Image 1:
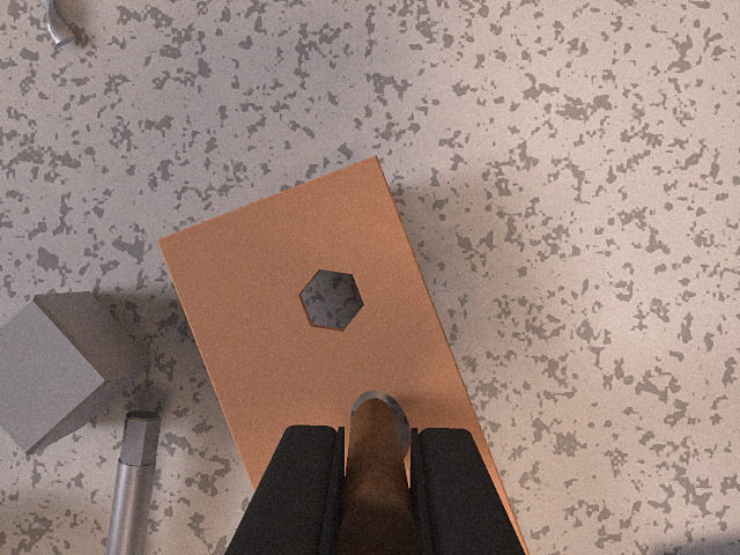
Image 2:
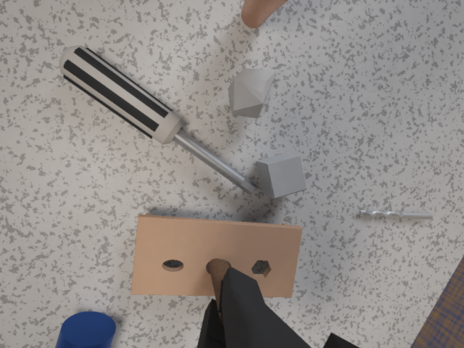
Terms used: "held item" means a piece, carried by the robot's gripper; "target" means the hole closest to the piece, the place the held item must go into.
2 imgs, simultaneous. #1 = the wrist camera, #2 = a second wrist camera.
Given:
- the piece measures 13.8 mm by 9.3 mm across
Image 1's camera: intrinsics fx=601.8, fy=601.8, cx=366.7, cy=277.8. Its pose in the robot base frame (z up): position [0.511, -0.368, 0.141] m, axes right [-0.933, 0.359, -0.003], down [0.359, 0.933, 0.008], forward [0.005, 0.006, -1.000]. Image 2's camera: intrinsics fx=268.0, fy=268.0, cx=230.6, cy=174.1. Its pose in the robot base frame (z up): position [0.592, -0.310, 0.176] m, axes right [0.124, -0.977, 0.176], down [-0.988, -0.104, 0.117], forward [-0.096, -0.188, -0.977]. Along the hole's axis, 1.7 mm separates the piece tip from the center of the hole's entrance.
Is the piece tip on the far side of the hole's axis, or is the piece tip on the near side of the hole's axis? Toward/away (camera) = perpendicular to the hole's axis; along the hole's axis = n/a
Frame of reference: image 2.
near side

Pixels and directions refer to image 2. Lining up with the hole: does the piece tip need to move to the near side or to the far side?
far side

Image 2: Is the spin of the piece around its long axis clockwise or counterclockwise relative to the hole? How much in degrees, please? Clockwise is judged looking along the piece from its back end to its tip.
22 deg clockwise

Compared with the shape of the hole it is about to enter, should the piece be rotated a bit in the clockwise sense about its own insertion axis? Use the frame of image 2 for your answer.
No
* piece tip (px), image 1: [374, 433]
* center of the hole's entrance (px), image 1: [380, 428]
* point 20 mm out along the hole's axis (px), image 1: [383, 459]
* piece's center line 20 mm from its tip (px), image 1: [375, 466]
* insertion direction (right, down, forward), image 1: [0.00, -0.01, 1.00]
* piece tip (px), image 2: [219, 266]
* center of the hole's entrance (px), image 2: [218, 267]
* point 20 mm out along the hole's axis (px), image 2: [223, 284]
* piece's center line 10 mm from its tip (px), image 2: [221, 274]
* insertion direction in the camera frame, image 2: [-0.18, -0.12, 0.98]
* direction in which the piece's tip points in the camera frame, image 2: [-0.18, -0.12, 0.98]
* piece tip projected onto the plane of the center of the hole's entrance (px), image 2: [218, 265]
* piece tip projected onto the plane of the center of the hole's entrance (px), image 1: [373, 431]
